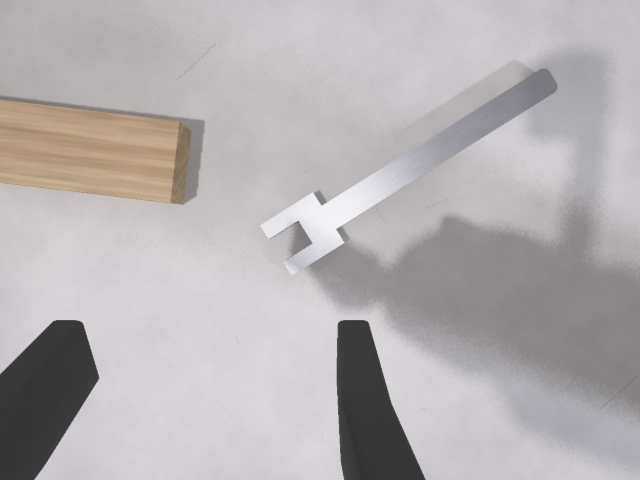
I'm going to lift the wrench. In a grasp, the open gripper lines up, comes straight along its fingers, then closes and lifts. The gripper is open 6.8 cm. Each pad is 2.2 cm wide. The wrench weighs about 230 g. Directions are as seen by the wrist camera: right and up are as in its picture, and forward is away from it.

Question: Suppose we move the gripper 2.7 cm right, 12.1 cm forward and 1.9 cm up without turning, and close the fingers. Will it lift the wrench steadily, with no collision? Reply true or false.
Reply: false
